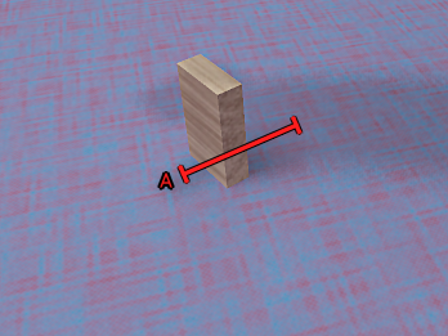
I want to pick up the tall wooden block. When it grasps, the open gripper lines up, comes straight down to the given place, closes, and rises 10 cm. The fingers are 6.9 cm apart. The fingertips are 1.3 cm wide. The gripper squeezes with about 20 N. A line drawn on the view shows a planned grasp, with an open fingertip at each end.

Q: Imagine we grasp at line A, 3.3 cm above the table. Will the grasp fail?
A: Yes.
